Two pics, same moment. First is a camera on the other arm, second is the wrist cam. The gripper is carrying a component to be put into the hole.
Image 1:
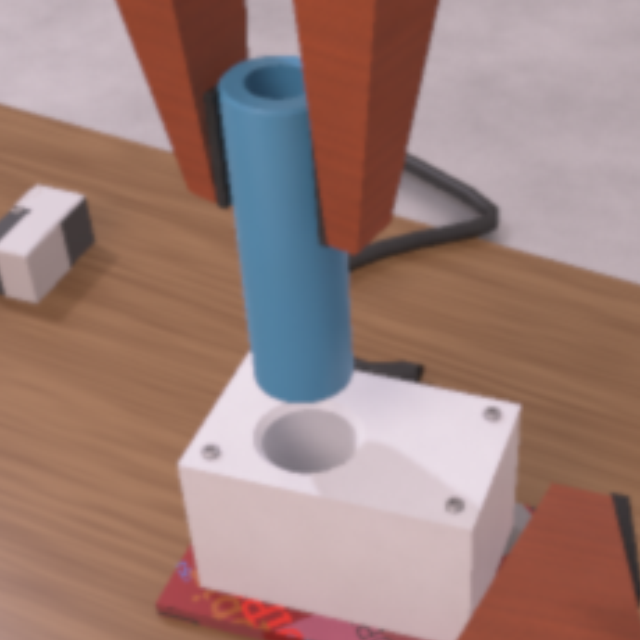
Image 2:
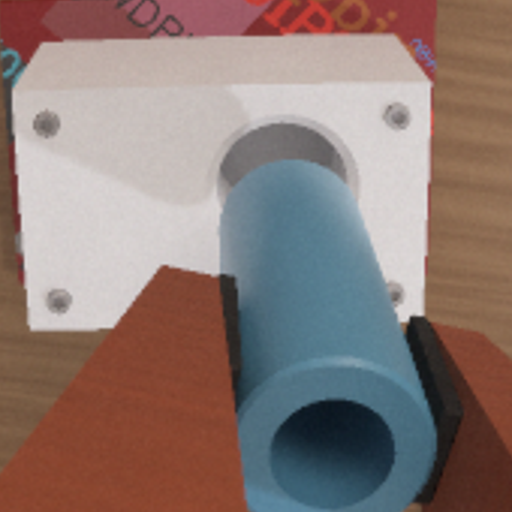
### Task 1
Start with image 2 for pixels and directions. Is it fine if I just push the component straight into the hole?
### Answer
Yes. It's lined up and straight, so slide it straight in.
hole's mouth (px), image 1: (309, 434)
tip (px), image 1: (303, 371)
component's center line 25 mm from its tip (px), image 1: (295, 276)
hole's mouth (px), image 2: (283, 189)
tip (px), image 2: (290, 228)
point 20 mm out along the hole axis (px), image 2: (291, 231)
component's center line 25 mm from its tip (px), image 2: (302, 292)
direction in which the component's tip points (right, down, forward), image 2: [0.03, -0.39, 0.92]
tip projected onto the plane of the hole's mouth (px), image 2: (283, 189)
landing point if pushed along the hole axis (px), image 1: (309, 434)
